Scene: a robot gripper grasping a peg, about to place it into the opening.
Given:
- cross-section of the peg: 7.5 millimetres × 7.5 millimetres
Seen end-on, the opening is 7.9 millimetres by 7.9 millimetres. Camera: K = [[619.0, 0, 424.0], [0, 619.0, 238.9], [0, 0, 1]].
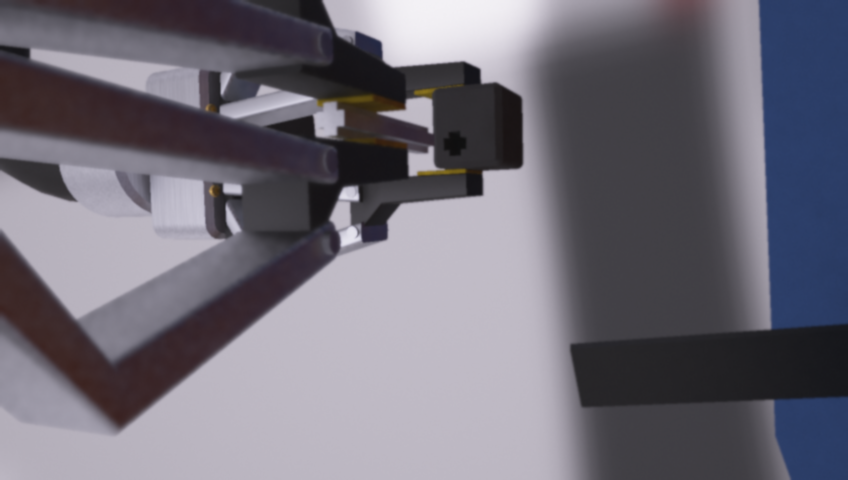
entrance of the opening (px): (454, 143)
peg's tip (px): (423, 141)
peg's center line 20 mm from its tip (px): (388, 132)
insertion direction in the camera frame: [0.40, -0.06, 0.91]
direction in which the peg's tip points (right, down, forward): [0.46, -0.03, 0.89]
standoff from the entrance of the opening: 23.6 mm
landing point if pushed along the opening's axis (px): (452, 147)
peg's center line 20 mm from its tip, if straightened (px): (392, 134)
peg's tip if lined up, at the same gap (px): (425, 137)
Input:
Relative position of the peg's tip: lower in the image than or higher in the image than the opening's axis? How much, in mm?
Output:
1.3 mm lower
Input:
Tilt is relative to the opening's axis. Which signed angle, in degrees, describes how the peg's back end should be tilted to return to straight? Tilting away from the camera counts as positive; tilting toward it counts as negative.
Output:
-3.7°
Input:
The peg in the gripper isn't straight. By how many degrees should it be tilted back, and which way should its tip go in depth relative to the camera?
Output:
3.7°, tip away from the camera
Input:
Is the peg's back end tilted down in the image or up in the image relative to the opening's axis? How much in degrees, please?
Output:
0.7° up
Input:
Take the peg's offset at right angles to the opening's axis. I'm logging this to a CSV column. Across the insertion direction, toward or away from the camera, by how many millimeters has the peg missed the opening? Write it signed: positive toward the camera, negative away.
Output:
-0.6
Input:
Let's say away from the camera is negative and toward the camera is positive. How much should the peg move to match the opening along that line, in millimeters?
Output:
+0.6 mm
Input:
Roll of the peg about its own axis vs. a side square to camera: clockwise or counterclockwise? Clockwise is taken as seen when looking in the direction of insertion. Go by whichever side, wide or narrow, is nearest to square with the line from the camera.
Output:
counterclockwise
